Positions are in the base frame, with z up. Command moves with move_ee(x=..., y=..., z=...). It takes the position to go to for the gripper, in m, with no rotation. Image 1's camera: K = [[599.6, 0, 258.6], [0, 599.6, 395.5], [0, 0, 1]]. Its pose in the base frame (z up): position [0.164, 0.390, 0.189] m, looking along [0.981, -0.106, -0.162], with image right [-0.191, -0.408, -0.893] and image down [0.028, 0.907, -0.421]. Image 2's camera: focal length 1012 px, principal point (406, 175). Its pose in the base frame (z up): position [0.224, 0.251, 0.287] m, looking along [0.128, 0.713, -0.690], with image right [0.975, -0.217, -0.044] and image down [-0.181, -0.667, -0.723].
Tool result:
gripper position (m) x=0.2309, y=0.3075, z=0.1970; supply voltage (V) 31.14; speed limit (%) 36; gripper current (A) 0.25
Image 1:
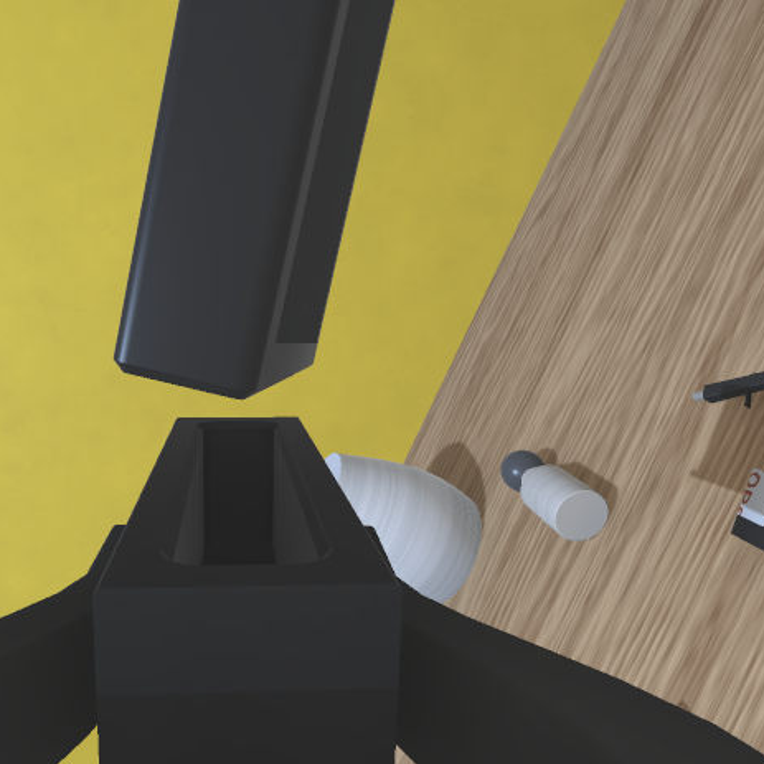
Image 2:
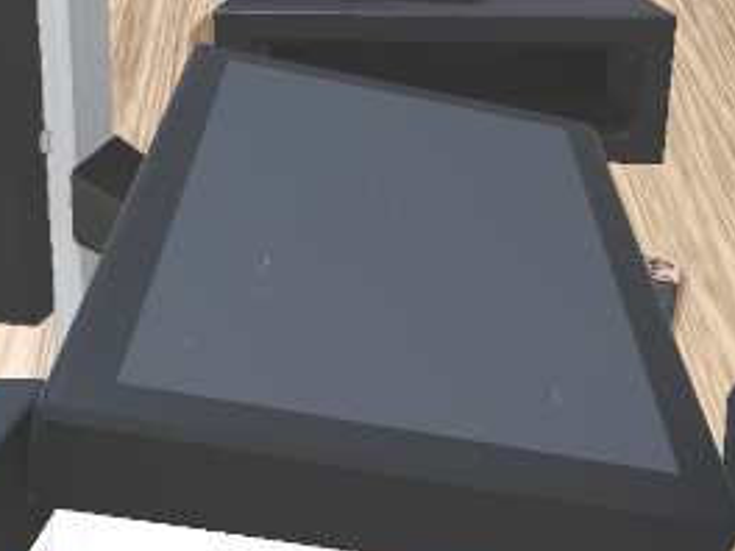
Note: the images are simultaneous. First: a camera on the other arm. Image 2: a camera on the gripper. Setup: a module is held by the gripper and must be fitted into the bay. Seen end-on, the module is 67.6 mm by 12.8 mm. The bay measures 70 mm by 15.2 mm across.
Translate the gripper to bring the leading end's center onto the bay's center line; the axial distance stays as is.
move_ee(x=0.2400, y=0.3059, z=0.1973)
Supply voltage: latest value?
31.14 V
